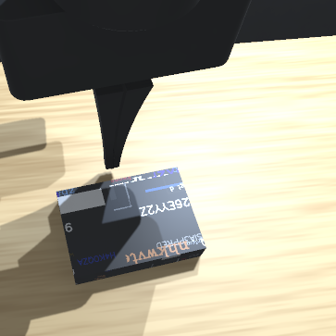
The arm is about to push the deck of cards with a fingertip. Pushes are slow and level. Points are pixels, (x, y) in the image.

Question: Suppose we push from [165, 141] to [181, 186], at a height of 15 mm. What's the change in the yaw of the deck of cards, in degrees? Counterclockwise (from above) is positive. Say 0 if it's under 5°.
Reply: -13
